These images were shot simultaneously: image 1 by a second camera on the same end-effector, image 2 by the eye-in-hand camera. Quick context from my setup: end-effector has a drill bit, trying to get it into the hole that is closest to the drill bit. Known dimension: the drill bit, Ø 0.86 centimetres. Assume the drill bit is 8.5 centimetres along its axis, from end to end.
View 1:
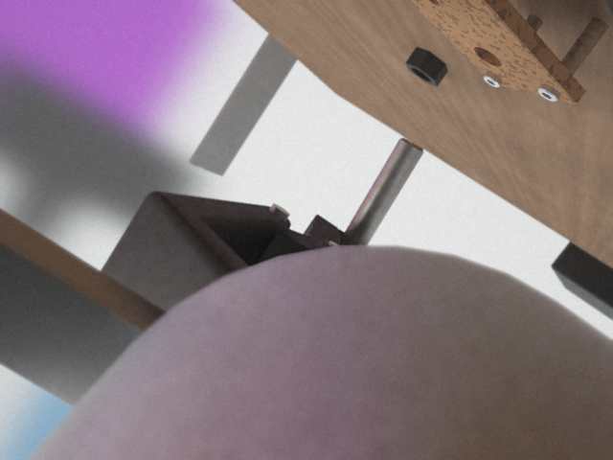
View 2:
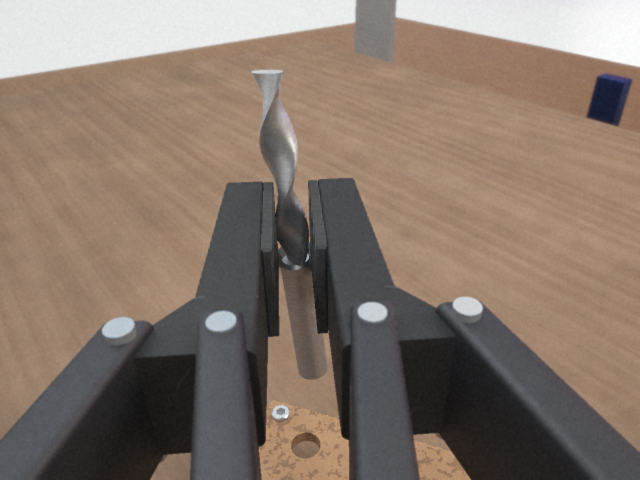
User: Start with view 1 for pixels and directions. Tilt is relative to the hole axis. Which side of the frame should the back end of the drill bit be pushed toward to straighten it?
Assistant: Left
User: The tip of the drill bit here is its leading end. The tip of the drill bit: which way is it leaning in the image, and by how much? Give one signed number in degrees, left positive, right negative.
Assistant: 4°
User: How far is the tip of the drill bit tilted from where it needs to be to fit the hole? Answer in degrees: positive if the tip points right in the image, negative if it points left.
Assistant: -4°
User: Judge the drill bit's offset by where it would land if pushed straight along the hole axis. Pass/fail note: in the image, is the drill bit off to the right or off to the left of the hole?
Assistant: Off to the left
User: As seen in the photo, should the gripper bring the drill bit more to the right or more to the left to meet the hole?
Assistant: It should bring it more to the right.
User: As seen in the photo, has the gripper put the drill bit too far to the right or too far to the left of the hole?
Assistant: It has put it too far to the left.
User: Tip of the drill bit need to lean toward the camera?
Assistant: No
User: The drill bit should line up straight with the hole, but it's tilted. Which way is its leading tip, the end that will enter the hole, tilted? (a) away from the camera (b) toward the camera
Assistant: b
